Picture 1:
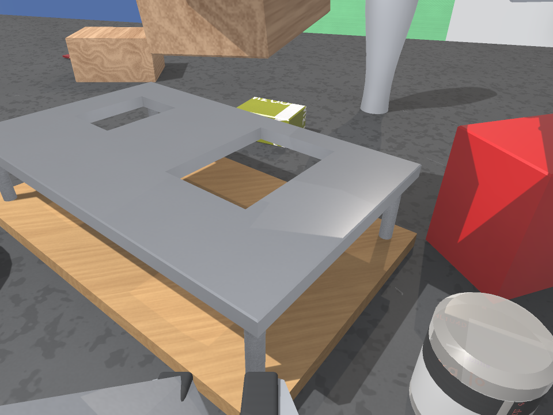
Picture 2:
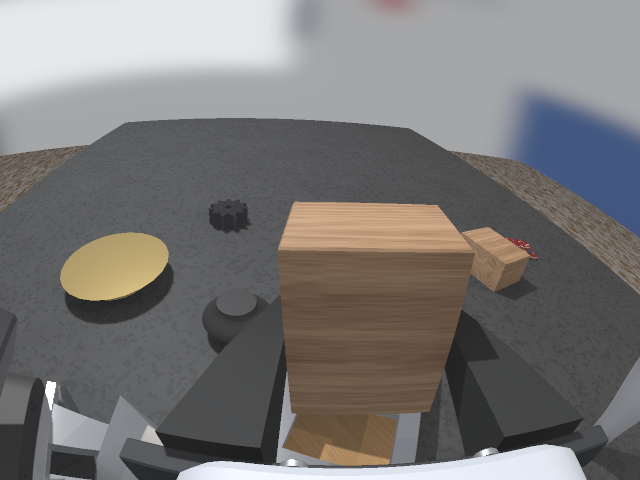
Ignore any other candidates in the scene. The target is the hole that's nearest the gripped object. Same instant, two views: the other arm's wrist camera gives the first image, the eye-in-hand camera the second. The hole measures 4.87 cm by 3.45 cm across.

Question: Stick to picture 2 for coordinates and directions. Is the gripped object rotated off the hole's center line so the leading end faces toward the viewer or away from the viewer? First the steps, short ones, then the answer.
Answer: If it were straight, the gripped object would be seen about 38° from end-on
It's seen about 41° from end-on
Its rear end leans 41 - 38 = 3° away from the viewer, so its leading end points toward the viewer
Final answer: Toward
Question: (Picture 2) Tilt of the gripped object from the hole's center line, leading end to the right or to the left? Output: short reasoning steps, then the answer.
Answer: Leading end at (359, 380)
50 mm back along its center line: (369, 266)
If it were straight, that would be at (386, 275)
The difference has a component of 18.5 px to the left
At about 3.43 px/mm, that's 18.5 / 3.43 = 5.4 mm
Its rear end leans asin(5.4 / 50) = 6° that way, so its leading end points to the right
Final answer: Right
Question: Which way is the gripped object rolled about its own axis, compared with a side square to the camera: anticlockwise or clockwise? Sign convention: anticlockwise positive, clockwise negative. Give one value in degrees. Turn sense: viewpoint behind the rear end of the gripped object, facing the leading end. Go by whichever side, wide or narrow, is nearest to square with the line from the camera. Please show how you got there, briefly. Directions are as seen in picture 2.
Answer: Across its leading end, its midline runs from (297, 379) to (418, 378)
Square to the camera, that would run from (298, 373) to (419, 384)
So it's rolled about 8° anticlockwise
Final answer: 8
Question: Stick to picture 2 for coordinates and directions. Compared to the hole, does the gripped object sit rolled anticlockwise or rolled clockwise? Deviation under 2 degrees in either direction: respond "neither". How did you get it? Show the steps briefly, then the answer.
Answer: Across its leading end, its midline runs from (297, 379) to (418, 378)
Matched to the hole, that would run from (300, 368) to (419, 390)
So it's rolled about 14° anticlockwise
Final answer: Anticlockwise
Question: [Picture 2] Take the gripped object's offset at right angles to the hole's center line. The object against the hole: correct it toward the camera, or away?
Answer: toward the camera
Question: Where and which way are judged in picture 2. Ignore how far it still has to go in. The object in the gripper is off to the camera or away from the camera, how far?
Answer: Away from the camera, 1.4 mm.
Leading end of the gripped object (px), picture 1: (249, 32)
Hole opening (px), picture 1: (254, 160)
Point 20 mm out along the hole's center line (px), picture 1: (254, 103)
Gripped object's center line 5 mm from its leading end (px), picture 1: (246, 13)
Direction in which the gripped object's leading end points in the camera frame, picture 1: [0.09, 0.80, 0.59]
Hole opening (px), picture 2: (344, 432)
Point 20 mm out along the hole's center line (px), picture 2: (350, 411)
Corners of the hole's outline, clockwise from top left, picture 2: (305, 390), (399, 414), (388, 476), (281, 447)
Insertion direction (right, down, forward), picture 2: [-0.10, 0.86, 0.50]
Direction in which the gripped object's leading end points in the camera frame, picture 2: [-0.01, 0.90, 0.43]
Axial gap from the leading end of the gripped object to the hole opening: 40.9 mm
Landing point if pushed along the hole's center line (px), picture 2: (344, 429)
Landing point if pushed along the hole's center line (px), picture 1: (251, 160)
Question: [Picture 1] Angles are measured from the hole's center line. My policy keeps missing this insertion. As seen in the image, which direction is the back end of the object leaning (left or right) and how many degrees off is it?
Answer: Left, 7 degrees
